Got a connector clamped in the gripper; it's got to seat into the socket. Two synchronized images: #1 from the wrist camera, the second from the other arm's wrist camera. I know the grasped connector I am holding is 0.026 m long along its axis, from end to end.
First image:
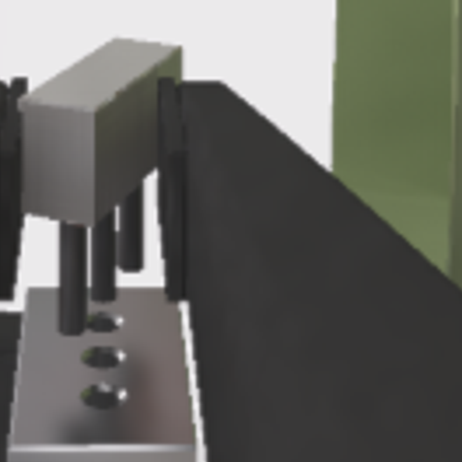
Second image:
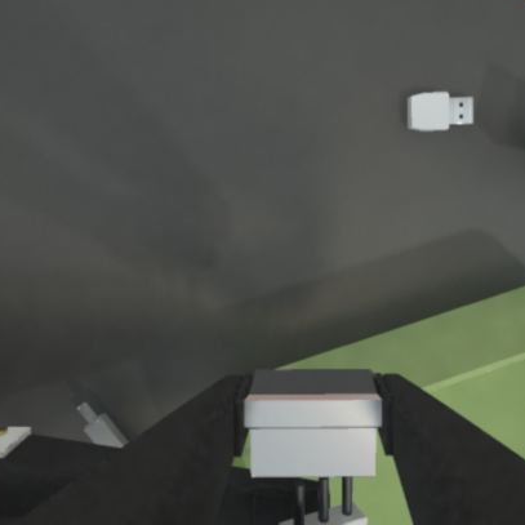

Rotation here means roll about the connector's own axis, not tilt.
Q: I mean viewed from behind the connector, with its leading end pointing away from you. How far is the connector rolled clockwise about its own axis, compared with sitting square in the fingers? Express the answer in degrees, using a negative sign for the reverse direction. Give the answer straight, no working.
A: +25
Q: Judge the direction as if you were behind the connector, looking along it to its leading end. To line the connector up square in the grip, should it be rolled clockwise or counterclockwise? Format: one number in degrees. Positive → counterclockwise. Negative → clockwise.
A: +25
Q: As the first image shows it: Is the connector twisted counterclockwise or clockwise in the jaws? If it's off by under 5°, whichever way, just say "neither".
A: clockwise
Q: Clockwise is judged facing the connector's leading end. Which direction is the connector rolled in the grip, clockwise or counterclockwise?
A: counterclockwise
